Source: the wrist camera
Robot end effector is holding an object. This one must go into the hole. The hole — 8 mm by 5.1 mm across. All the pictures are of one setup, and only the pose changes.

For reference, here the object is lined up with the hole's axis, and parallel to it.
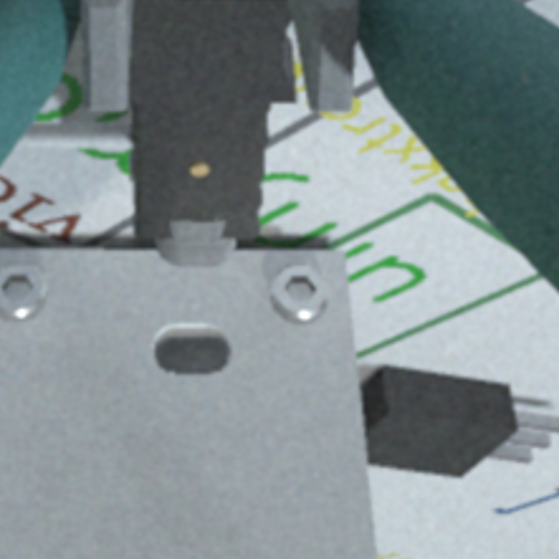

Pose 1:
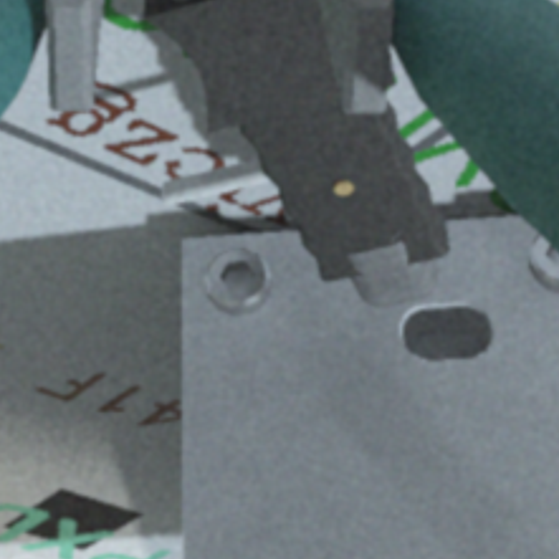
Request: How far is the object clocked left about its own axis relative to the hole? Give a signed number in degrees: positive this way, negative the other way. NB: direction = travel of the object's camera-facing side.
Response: 0
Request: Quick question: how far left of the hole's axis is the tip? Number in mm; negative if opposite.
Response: 4.1
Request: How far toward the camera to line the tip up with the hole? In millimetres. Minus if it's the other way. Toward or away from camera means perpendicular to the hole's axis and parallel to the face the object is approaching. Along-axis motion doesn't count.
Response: 0.5
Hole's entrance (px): (446, 331)
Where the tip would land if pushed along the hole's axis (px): (400, 323)

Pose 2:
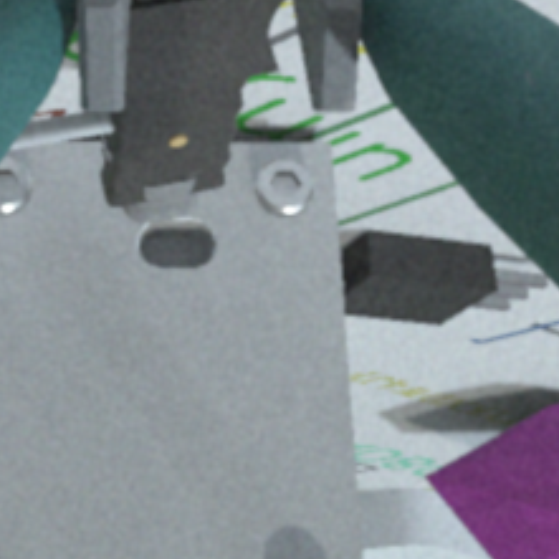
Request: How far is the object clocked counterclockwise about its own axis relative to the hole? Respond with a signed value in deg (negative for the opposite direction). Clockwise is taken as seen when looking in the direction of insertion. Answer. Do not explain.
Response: 13
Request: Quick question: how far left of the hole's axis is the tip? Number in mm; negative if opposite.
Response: 1.8
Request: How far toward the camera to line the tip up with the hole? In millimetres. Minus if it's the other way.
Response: -0.8
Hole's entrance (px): (176, 243)
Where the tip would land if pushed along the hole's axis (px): (159, 251)

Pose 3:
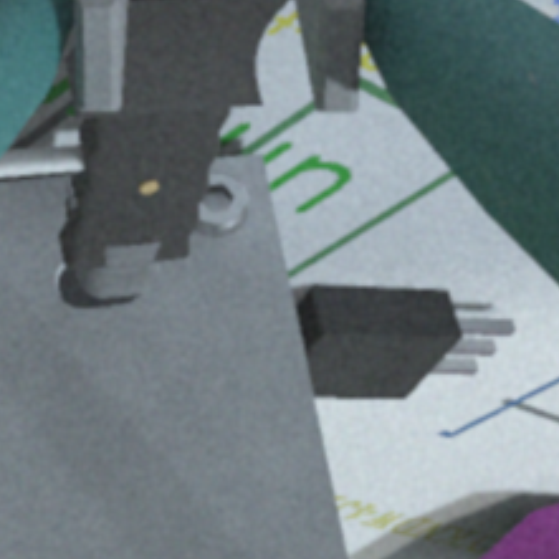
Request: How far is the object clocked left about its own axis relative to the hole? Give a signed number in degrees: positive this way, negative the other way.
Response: -5
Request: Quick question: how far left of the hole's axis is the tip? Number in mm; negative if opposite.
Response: -1.5
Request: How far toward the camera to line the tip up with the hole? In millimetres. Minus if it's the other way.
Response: -0.2
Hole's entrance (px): (101, 279)
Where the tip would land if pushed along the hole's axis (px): (117, 279)

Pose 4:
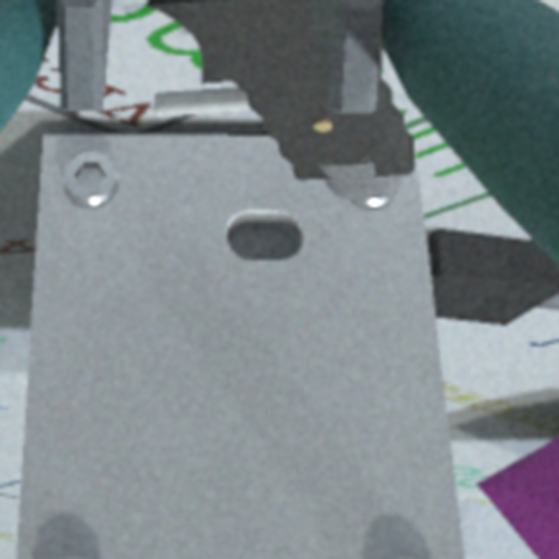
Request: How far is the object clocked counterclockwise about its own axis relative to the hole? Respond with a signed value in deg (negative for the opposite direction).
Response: -5
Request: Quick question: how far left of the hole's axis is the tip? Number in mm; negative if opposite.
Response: -8.5
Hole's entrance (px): (264, 235)
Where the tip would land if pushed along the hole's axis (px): (346, 242)

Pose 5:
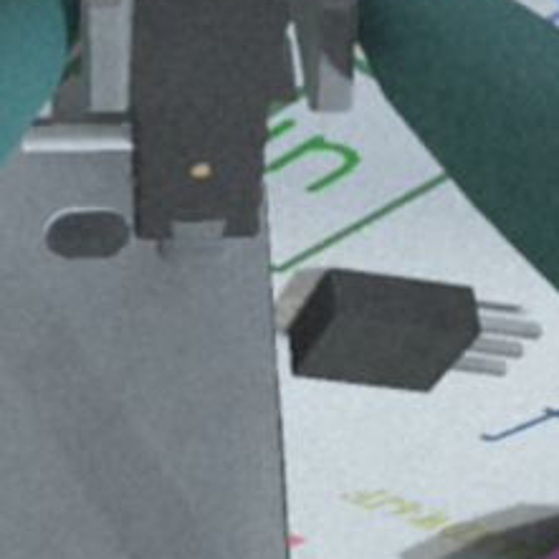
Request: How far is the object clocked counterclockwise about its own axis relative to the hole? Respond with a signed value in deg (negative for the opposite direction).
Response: 2
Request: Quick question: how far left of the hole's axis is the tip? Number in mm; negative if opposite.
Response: -10.0
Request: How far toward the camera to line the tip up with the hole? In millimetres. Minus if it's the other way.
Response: -3.2
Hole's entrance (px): (87, 233)
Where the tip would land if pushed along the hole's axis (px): (195, 248)

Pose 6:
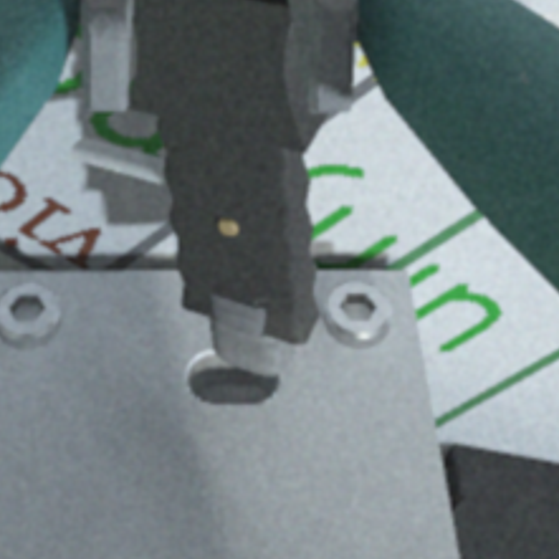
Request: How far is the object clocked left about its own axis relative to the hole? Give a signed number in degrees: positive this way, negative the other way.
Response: 26
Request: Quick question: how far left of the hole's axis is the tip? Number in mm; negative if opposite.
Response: -1.8
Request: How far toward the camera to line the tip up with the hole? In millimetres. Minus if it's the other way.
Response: -0.7
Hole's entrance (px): (232, 377)
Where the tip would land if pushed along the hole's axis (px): (252, 384)

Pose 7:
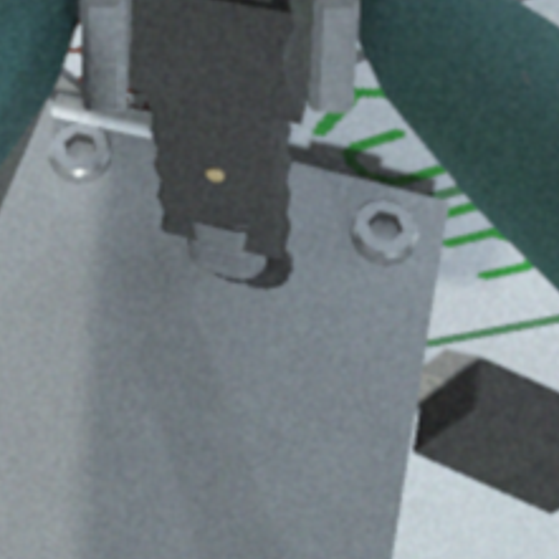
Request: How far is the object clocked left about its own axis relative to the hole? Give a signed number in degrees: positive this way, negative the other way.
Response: 0
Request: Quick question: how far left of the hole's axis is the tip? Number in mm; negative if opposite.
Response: 2.0
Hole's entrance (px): (249, 258)
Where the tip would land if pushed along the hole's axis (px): (227, 256)
